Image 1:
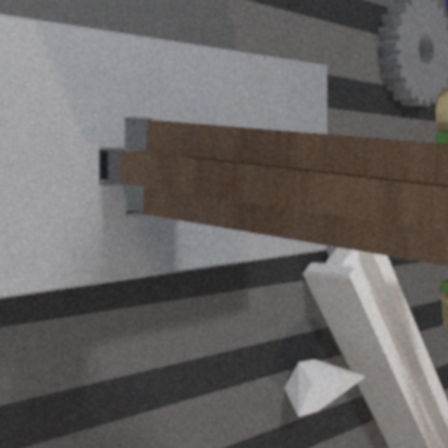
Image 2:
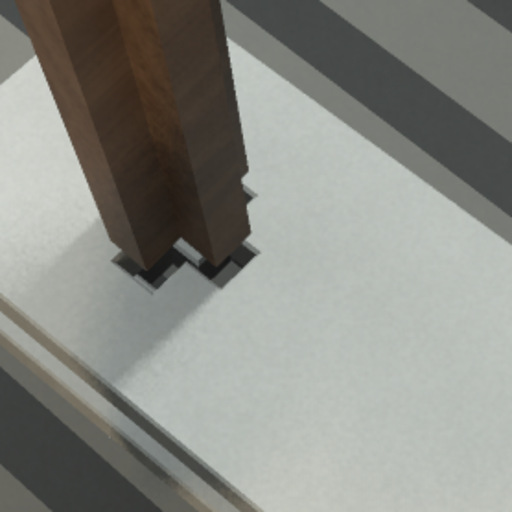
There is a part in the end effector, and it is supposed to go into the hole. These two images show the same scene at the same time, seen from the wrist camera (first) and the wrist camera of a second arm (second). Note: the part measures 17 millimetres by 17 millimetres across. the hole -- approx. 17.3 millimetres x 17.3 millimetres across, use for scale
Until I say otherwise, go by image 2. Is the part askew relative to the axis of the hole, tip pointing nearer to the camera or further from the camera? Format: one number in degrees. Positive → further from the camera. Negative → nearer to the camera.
4.3
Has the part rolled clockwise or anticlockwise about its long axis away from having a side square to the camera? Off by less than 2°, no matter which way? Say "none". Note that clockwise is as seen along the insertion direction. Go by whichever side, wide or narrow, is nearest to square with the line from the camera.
anticlockwise
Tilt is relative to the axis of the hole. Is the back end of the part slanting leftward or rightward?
It slants leftward.
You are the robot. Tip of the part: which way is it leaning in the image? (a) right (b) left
a
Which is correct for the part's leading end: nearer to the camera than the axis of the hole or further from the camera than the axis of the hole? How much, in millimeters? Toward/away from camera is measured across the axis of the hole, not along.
0.0 mm
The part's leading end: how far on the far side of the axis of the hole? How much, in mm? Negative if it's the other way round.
0.0
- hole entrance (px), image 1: (140, 166)
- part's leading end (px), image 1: (153, 166)
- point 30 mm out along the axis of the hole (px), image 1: (261, 169)
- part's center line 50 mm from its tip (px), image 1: (387, 196)
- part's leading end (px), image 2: (181, 210)
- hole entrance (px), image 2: (185, 228)
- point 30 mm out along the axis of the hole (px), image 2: (147, 50)
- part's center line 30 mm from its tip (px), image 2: (135, 44)
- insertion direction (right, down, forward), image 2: [-0.01, 0.33, 0.94]
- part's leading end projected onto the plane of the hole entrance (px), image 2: (185, 228)
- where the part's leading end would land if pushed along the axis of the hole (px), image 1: (140, 166)
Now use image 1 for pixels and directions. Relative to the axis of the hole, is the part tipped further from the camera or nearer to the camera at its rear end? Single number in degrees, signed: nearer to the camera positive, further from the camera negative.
-2.5
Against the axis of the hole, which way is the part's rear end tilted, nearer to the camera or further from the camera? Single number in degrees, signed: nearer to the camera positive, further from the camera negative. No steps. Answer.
-2.5
